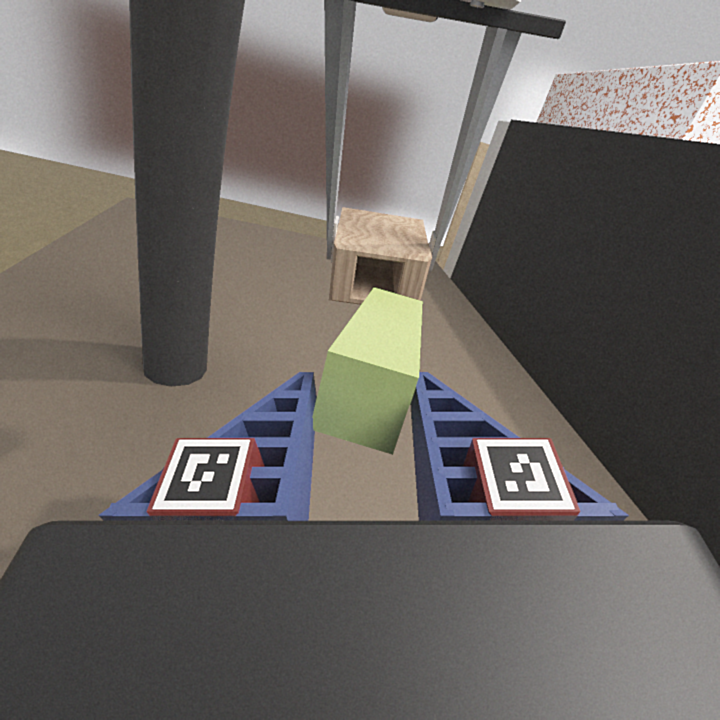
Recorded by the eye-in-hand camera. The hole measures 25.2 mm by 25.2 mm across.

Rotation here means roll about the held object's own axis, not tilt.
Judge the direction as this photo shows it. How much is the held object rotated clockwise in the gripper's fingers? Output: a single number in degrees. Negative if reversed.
14
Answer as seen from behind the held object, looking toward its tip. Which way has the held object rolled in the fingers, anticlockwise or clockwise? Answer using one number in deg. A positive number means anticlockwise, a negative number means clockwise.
-14
